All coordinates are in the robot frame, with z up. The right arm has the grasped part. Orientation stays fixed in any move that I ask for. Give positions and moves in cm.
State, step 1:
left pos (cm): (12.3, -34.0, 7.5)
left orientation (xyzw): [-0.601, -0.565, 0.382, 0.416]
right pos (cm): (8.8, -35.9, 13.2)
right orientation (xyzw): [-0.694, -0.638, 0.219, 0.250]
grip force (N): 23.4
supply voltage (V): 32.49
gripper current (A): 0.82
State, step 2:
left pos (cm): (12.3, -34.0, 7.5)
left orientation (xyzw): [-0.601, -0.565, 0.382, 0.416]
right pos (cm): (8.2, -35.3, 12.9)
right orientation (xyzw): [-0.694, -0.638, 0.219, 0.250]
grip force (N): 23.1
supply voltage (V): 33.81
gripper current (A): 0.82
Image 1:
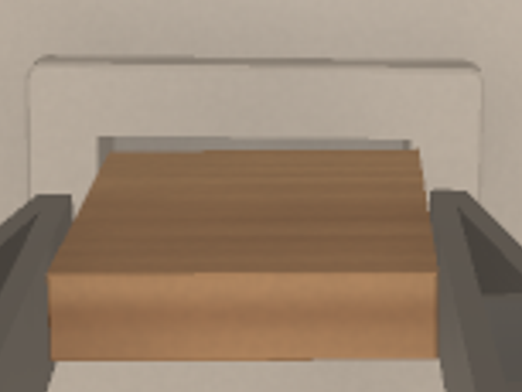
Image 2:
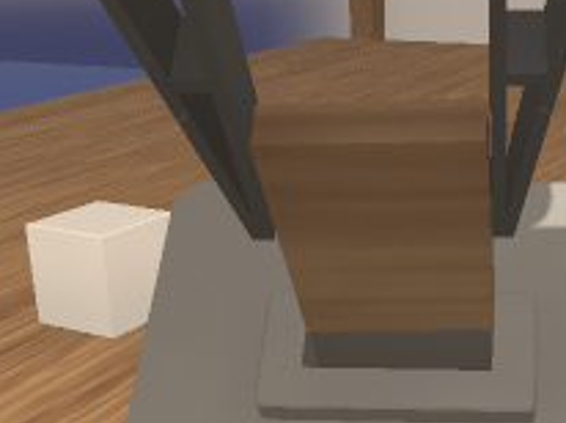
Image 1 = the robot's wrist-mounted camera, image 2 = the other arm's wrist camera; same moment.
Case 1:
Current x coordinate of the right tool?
8.2 cm
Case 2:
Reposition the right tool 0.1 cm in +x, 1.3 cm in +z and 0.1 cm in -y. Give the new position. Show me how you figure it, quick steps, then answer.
Now at (8.2, -35.3, 12.9)
Move by (0.1, -0.1, 1.3)
x: 8.2 + 0.1 = 8.3
y: -35.3 - 0.1 = -35.4
z: 12.9 + 1.3 = 14.2
Answer: (8.3, -35.4, 14.2)
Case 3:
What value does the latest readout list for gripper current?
0.82 A
